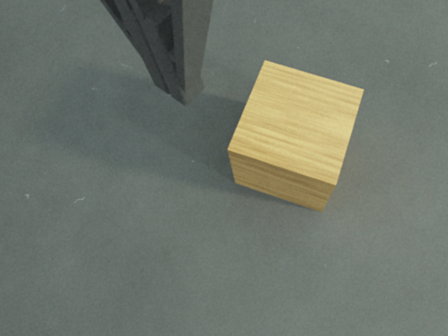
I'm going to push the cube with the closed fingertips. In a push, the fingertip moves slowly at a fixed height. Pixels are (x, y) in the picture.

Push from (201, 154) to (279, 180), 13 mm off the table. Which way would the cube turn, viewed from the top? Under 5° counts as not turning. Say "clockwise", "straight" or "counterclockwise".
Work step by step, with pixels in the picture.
In the picture, it goes mostly right.
The center of mass is at (294, 139). Projected to the push's height, it's at (293, 147).
The push's line passes below the center of mass.
Pushing right, below the center of mass, turns it counterclockwise.
Answer: counterclockwise
